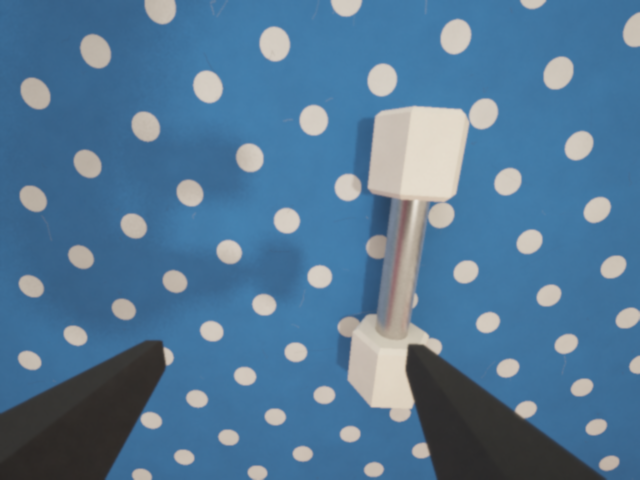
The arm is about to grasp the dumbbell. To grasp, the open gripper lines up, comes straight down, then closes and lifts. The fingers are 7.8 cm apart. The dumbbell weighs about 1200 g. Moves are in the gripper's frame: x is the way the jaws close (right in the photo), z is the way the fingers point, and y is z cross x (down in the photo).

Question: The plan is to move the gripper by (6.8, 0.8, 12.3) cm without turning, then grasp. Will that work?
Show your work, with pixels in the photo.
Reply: Open fingertips: (343, 255) and (449, 257)
Their height above the table: 1.1 cm
Way in: clear.
The fingers overlap it by 2.6 cm from their tips.
Width at the pads: 2.4 cm
Once gripped, the pads press on it head-on.
Weight: about 1200 g
Center of mass: (400, 267), 0.3 cm horizontally from the middle of where it's gripped
The pads can hold that.
Answer: Yes

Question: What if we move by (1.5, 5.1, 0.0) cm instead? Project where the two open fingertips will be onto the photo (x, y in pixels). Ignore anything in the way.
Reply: (224, 470) and (433, 472)

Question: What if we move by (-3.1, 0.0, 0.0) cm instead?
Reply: (67, 351) and (309, 355)
